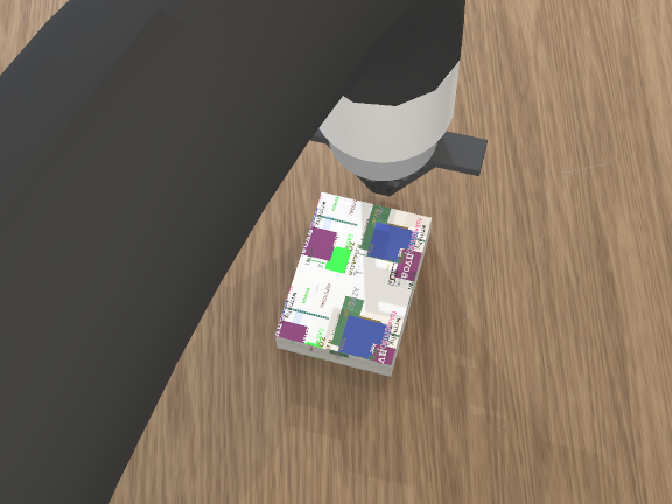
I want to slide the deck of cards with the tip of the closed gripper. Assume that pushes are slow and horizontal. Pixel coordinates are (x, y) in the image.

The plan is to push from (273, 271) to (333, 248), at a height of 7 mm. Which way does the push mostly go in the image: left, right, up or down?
right

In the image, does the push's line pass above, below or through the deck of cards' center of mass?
Above it

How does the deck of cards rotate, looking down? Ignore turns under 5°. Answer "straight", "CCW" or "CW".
CW
